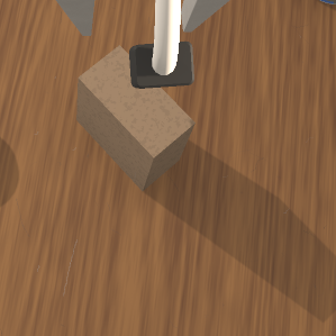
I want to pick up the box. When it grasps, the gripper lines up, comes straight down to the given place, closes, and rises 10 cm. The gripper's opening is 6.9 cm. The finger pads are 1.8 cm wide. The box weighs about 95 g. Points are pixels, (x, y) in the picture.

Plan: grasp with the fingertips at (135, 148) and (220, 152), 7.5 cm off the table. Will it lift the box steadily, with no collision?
No.
